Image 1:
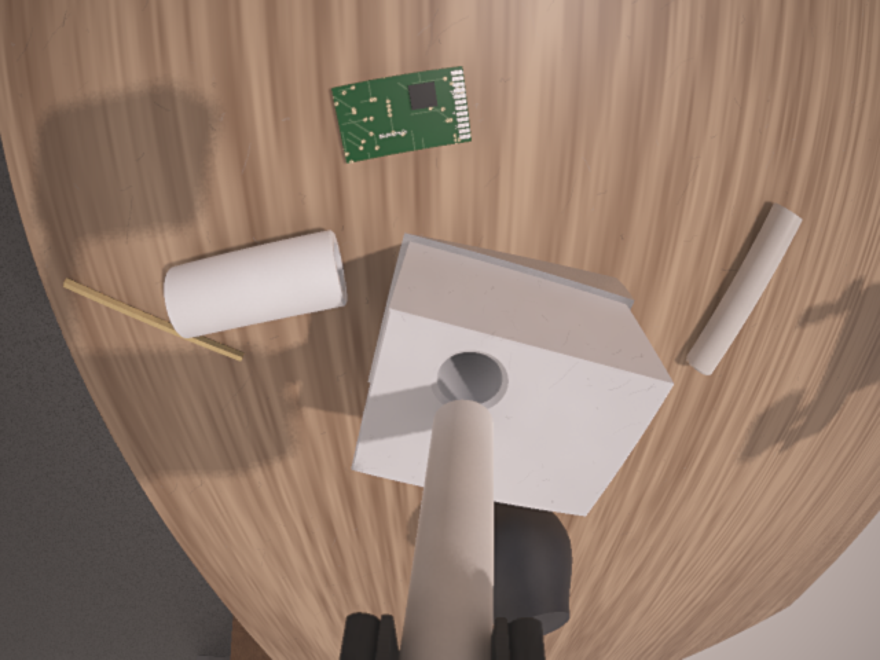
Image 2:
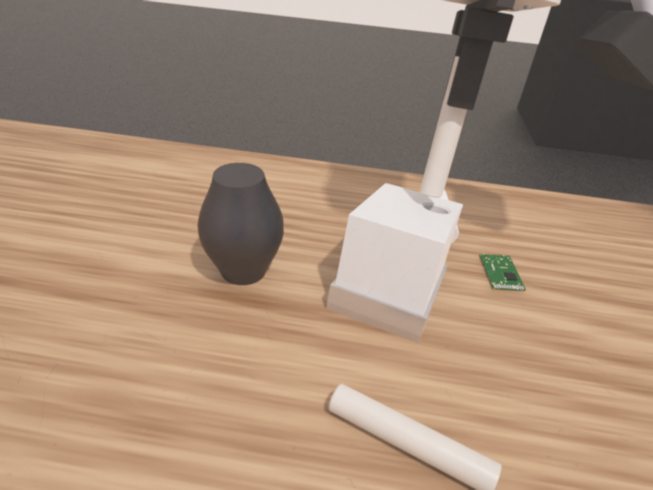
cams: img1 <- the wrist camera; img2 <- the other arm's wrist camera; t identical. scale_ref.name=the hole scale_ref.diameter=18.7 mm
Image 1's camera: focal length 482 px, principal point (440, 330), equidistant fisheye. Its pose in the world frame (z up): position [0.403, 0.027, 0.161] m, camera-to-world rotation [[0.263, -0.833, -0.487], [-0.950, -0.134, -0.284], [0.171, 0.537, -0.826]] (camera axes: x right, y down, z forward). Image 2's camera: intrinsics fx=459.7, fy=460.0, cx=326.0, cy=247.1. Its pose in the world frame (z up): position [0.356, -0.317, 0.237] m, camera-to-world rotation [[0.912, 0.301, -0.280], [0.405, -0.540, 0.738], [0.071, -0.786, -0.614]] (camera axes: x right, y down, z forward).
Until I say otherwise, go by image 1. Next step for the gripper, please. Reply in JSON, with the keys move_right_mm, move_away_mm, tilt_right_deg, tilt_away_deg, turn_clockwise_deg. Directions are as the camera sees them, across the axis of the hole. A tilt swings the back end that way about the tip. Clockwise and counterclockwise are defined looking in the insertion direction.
{"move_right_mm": 1.7, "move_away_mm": -6.5, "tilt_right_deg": 2, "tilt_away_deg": 0, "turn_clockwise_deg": 0}
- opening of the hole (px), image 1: (469, 382)
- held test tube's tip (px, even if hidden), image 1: (463, 421)
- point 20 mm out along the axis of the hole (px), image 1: (469, 430)
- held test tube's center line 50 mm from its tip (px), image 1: (451, 579)
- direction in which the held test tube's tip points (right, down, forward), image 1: [0.08, -0.49, 0.87]
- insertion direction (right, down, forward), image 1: [0.05, -0.49, 0.87]
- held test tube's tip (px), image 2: (430, 194)
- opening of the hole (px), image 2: (436, 208)
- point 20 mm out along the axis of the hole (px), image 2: (444, 182)
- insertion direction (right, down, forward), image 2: [-0.16, 0.89, 0.43]
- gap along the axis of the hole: 8.9 mm
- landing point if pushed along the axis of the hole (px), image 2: (427, 205)
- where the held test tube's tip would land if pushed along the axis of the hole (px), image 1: (463, 401)

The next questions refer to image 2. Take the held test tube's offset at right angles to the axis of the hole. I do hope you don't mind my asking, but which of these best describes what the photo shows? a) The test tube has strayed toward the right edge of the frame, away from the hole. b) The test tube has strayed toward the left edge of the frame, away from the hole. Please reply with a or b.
b

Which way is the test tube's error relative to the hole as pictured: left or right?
Left
